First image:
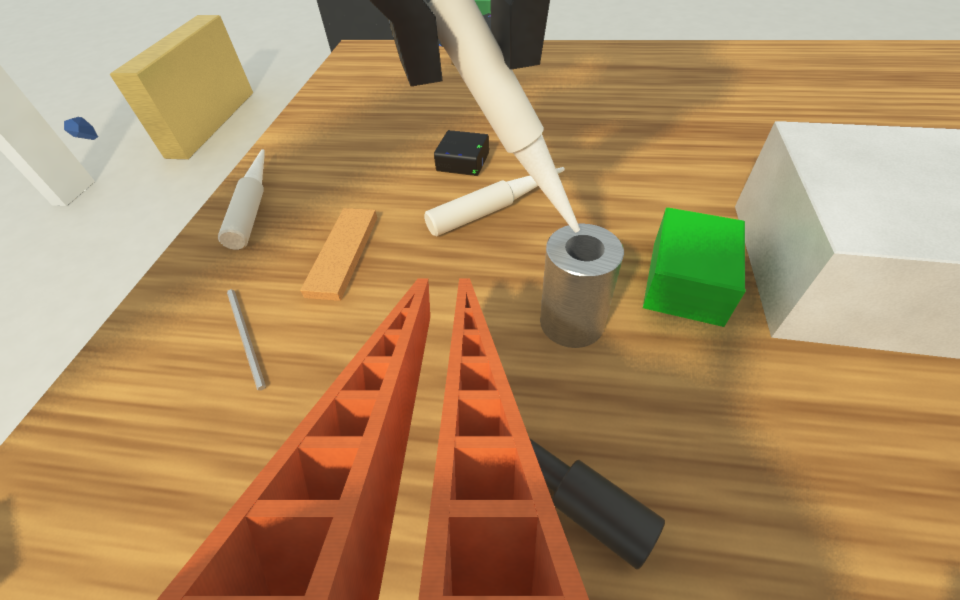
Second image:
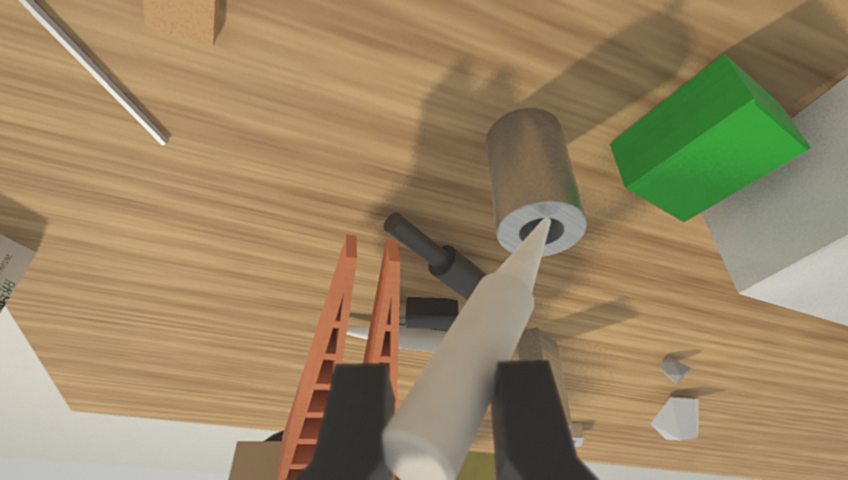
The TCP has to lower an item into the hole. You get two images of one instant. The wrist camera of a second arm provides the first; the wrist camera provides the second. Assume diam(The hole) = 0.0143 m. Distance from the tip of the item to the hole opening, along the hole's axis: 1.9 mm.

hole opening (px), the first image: (584, 247)
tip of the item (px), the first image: (577, 230)
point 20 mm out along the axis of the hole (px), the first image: (592, 203)
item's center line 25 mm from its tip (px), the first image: (546, 176)
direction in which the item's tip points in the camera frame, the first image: [0.54, 0.68, 0.49]
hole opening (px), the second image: (541, 232)
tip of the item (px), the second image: (546, 220)
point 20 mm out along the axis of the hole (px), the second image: (551, 285)
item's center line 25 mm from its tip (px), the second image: (523, 264)
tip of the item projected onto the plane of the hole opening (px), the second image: (546, 216)
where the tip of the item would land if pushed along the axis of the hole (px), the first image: (576, 234)
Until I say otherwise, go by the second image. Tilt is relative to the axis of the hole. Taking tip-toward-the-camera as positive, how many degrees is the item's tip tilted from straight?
-27 degrees
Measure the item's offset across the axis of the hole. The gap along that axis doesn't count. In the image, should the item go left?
Yes
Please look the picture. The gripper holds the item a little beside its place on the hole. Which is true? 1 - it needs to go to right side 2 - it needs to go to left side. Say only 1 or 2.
2
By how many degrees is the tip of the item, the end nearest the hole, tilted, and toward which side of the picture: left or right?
19° to the right
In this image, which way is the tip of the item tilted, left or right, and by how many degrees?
Right, 19 degrees
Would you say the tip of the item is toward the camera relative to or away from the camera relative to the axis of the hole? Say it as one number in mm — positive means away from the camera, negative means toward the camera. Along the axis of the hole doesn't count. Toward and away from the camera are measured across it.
-8
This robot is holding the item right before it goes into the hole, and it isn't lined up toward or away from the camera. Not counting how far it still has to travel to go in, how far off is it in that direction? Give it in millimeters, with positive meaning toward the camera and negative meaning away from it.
+8 mm
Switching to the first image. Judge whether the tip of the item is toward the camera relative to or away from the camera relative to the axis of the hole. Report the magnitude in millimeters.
7 mm away
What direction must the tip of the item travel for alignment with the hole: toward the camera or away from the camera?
toward
